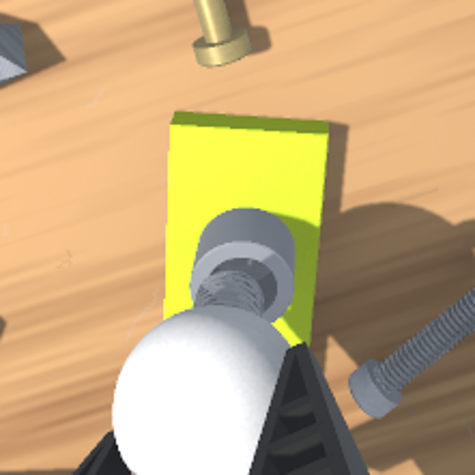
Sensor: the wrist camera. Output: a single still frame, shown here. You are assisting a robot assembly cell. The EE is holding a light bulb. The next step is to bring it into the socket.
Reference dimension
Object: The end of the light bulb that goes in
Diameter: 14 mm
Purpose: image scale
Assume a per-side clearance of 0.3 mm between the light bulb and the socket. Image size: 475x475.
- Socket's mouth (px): x=242, y=288
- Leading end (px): x=230, y=298
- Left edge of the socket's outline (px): x=206, y=284
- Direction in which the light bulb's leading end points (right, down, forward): [-0.06, -0.31, 0.95]
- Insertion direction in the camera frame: [-0.07, -0.33, 0.94]
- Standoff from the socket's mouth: 2.7 mm
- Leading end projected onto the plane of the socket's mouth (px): x=231, y=291
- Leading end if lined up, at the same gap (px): x=241, y=295
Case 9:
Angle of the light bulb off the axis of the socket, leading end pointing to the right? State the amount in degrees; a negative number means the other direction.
+1
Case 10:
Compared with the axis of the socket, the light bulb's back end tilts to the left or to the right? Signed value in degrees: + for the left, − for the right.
+1
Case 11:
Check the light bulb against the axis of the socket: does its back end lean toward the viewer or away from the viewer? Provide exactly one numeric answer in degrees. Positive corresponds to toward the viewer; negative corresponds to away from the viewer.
+1
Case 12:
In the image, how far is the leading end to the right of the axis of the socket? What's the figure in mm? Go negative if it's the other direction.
-2.1
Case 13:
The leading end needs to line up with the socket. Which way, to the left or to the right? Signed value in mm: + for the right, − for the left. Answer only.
+2.1
